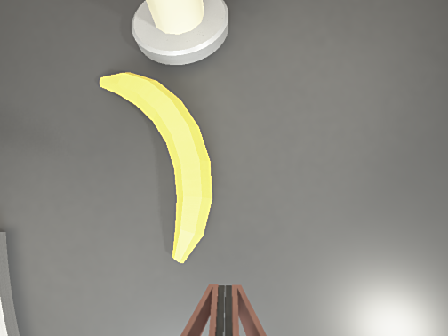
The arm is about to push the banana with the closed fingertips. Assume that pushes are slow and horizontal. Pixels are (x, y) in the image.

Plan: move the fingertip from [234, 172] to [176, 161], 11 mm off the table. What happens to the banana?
It slides, and turns clockwise by about 15° (seen from above).

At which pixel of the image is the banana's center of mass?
[169, 141]

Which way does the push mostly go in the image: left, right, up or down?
left
